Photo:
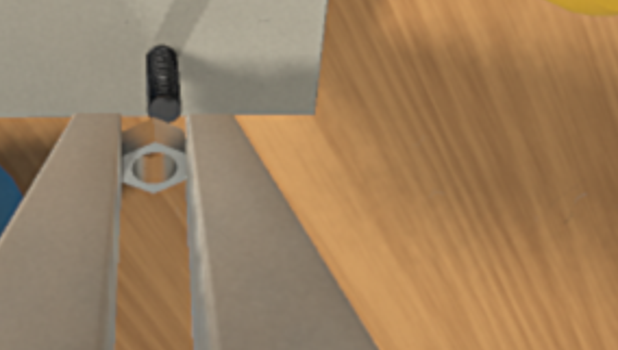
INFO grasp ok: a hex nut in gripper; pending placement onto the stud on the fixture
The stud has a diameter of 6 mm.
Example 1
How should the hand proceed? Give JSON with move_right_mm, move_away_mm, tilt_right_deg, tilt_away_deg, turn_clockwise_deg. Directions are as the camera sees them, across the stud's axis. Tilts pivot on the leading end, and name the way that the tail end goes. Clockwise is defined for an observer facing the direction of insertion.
{"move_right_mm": 2.1, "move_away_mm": 0.2, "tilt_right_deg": -1, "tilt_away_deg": -6, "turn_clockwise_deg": 0}
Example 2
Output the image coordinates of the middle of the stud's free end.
(164, 110)
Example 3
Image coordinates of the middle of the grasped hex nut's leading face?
(152, 141)
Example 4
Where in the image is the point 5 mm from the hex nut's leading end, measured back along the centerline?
(154, 167)
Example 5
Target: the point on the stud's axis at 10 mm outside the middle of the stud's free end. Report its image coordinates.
(167, 155)
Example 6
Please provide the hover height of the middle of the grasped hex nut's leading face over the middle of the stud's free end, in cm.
0.72
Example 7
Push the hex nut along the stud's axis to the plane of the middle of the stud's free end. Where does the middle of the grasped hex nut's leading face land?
(151, 110)
